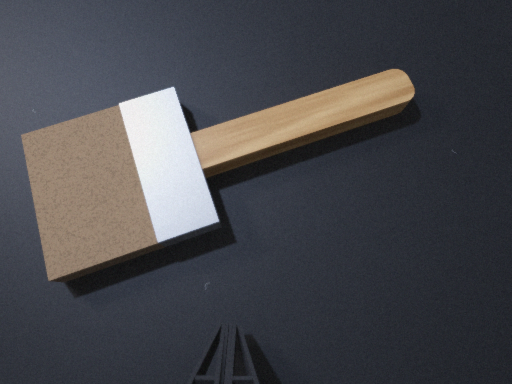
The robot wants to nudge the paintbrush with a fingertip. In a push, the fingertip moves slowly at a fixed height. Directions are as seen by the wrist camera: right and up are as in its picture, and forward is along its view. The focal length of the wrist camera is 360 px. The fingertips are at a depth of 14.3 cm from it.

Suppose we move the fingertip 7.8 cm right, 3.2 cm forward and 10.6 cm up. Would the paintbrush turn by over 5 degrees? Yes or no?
Yes

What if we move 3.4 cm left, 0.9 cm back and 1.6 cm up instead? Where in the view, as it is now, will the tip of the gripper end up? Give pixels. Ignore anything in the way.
[136, 294]

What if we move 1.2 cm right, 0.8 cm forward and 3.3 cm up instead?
[259, 243]

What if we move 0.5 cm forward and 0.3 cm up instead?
[230, 316]
